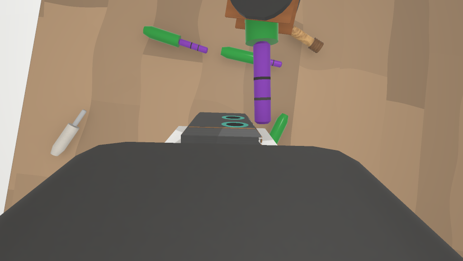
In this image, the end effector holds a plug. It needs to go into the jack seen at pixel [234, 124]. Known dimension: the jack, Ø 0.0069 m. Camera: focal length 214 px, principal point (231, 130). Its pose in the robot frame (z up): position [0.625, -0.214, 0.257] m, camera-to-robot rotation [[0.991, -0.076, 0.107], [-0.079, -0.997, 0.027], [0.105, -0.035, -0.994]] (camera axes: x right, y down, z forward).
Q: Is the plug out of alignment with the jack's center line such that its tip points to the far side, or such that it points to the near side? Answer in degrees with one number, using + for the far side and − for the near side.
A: -4
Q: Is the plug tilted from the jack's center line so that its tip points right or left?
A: right
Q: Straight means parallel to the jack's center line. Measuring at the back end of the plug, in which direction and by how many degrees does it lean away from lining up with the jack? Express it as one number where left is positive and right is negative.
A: +4°
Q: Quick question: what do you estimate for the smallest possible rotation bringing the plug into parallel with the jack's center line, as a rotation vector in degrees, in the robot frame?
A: [5, 0, -3]
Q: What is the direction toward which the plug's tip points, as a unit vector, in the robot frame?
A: [-0.03, -0.98, -0.17]
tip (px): (262, 123)
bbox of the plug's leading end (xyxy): [257, 122, 268, 124]
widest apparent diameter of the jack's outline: 18 px
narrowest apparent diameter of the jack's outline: 3 px
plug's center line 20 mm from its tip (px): (262, 70)
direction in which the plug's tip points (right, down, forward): [0.03, 0.99, 0.14]
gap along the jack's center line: 0.8 mm
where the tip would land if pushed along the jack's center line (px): (262, 125)
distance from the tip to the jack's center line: 10.8 mm
